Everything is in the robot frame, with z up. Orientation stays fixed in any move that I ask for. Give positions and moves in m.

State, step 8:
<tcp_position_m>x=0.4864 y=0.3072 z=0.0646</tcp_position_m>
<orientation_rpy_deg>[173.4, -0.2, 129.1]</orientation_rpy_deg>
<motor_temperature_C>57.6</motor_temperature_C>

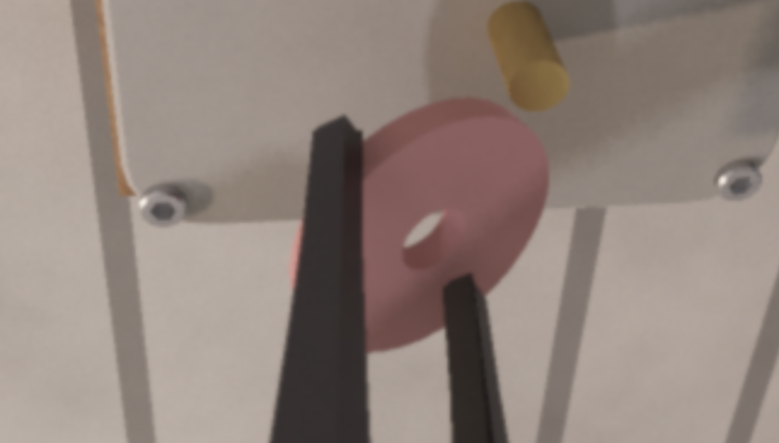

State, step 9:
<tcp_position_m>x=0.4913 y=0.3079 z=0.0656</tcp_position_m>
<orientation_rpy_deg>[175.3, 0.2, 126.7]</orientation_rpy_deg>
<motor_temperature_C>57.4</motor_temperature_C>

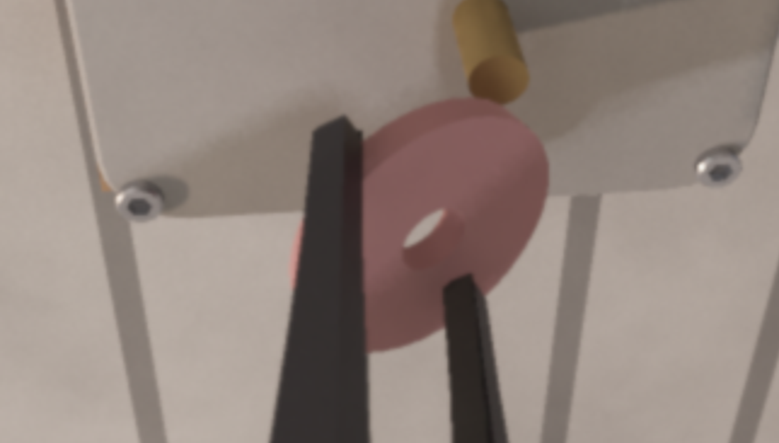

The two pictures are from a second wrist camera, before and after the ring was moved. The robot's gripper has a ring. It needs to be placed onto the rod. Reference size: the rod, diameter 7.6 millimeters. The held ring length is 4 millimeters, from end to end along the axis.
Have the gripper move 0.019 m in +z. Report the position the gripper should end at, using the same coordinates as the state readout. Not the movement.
x=0.4913 y=0.3079 z=0.0846
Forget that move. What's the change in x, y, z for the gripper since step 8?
x=0.0049 y=0.0007 z=0.0010
